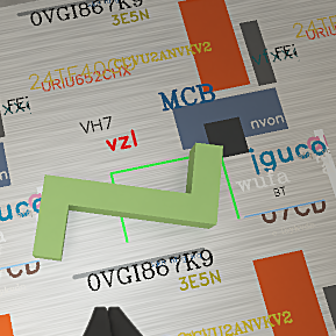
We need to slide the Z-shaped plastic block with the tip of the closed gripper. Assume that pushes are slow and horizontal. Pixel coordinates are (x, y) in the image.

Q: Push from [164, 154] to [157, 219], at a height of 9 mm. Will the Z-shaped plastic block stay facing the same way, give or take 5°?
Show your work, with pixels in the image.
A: In the image, it goes mostly down.
The center of mass is at [128, 202].
The push's line passes right of the center of mass.
Pushing down, right of the center of mass, turns it clockwise.
Answer: No
